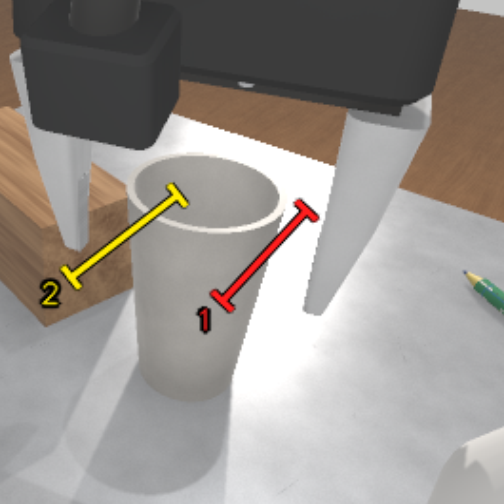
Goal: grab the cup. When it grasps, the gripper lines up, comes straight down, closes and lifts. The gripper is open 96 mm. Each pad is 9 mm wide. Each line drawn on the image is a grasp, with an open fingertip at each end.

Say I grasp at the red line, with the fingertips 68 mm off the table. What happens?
A finger hits the cup on the way in.
